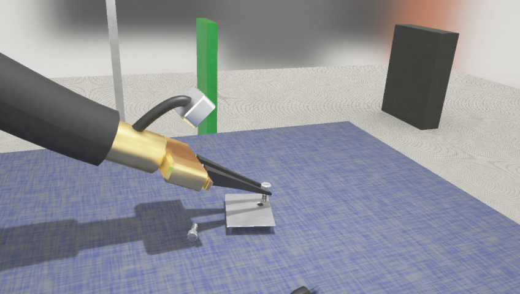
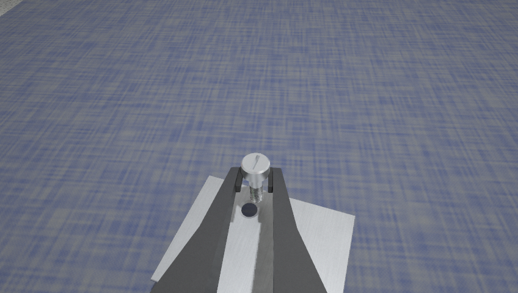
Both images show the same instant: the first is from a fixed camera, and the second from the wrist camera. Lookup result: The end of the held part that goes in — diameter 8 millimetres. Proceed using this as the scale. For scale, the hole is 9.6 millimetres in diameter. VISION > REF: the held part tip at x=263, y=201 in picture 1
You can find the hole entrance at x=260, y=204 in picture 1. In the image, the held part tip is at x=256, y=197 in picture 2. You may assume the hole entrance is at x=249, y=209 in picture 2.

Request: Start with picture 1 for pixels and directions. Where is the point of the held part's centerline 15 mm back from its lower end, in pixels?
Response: x=265, y=193

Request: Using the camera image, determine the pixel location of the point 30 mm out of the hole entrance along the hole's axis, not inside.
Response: x=261, y=186

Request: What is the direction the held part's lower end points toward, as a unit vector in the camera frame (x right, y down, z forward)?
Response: [-0.11, 0.93, 0.36]

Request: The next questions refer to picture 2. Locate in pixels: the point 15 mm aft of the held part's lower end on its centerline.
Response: x=255, y=180

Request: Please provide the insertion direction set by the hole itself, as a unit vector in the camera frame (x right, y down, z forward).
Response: [0.02, 0.68, 0.74]

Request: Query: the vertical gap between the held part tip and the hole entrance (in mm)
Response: 5.8

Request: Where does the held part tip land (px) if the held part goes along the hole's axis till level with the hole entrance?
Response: x=256, y=203

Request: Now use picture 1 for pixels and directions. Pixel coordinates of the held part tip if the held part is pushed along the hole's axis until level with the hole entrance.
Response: x=263, y=204

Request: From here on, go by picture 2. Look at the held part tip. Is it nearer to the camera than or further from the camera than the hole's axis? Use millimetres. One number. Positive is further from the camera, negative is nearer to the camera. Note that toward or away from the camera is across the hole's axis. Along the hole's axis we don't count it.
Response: +3.8

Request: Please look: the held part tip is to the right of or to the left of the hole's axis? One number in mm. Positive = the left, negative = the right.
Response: -4.6

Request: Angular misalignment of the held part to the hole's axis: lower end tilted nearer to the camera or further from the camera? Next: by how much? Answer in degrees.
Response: 4 degrees nearer

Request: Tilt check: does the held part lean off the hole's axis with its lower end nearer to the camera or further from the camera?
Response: nearer

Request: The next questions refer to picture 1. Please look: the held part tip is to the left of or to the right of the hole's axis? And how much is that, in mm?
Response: 5.6 mm right
